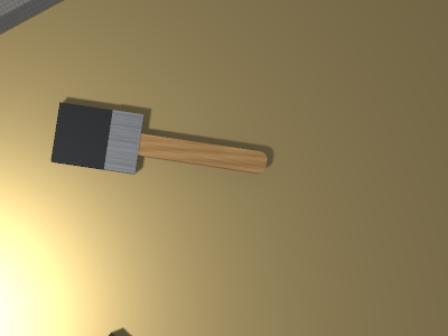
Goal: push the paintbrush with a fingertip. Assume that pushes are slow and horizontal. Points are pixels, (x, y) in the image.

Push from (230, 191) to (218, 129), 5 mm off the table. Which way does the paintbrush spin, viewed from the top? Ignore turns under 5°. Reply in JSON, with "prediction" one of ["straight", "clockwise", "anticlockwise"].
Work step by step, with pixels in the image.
In the image, it goes mostly up.
The center of mass is at (137, 144).
The push's line passes right of the center of mass.
Pushing up, right of the center of mass, turns it counterclockwise.
Answer: {"prediction": "anticlockwise"}
